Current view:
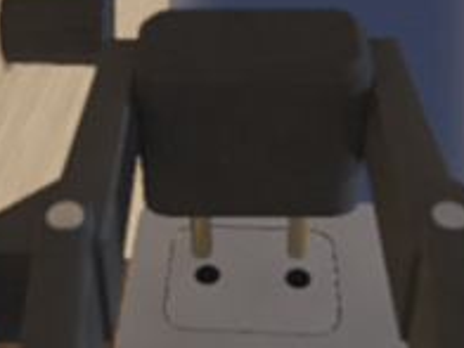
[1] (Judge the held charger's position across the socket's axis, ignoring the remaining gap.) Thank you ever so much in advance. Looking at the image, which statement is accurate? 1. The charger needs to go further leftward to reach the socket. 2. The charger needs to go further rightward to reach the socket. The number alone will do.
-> 2

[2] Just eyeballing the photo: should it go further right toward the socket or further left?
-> It should go further right.

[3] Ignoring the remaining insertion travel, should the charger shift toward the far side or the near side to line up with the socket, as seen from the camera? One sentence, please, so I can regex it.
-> It should shift toward the far side.
